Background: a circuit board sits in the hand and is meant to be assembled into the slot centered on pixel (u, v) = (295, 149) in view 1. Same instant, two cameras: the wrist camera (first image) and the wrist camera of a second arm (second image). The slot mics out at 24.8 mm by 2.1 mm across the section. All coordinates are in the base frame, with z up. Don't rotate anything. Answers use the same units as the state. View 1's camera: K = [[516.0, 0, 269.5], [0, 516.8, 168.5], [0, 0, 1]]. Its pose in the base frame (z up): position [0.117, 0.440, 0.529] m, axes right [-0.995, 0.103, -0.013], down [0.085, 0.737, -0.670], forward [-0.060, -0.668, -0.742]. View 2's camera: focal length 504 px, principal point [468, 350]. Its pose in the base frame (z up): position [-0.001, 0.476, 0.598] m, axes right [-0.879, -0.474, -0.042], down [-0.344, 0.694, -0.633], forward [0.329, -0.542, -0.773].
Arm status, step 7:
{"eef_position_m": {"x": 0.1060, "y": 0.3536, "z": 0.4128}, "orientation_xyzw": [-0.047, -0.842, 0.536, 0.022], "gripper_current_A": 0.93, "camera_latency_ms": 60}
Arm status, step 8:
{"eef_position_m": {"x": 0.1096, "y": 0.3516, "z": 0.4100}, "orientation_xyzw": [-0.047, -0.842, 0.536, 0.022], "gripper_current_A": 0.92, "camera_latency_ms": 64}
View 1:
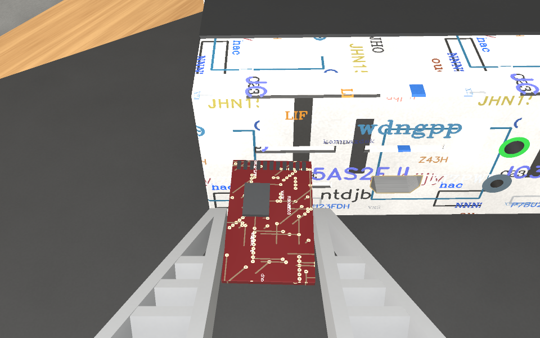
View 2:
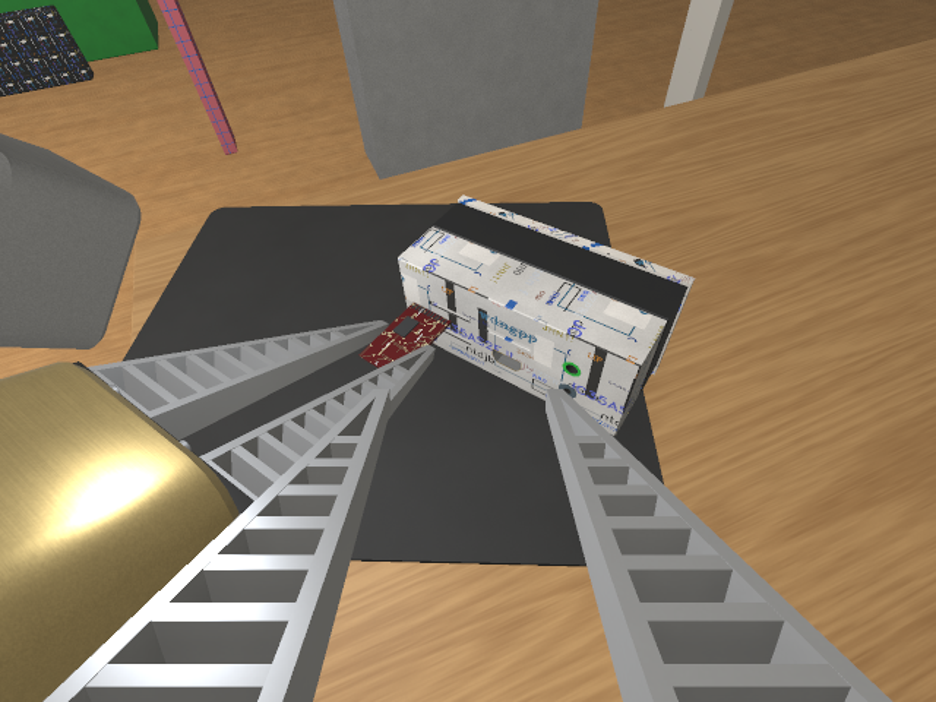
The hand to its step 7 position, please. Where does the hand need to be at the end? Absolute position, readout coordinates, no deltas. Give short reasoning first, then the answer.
Now at {"x": 0.1096, "y": 0.3516, "z": 0.4100}
Move by {"x": -0.0036, "y": 0.0020, "z": 0.0028}
x: 0.1096 - 0.0036 = 0.1060
y: 0.3516 + 0.0020 = 0.3536
z: 0.4100 + 0.0028 = 0.4128
Answer: {"x": 0.1060, "y": 0.3536, "z": 0.4128}

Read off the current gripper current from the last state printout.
0.92 A

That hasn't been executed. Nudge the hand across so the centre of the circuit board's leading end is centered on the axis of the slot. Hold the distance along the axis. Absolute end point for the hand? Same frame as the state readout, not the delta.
{"x": 0.1023, "y": 0.3523, "z": 0.4107}

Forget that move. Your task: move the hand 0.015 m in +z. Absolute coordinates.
{"x": 0.1096, "y": 0.3516, "z": 0.4250}
